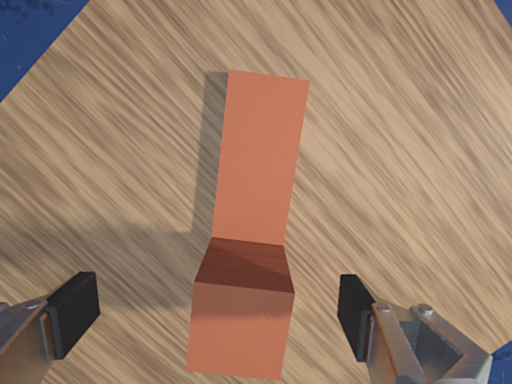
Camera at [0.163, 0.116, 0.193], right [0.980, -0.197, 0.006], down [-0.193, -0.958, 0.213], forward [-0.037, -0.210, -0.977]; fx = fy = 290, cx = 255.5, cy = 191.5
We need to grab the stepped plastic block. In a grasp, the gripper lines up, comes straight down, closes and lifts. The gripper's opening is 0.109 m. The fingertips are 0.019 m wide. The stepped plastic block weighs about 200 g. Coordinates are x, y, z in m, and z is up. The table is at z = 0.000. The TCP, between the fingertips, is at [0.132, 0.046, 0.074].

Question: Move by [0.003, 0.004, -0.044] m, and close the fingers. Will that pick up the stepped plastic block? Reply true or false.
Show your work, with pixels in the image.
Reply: Open fingertips: [140, 245] and [322, 247]
Their height above the table: 0.030 m
Way in: clear.
The fingers overlap it by 0.039 m from their tips.
Width at the pads: 0.048 m
Once gripped, the pads press on it head-on.
Weight: about 200 g
Center of mass: [245, 259], 0.005 m horizontally from the middle of where it's gripped
The pads can hold that.
Answer: true
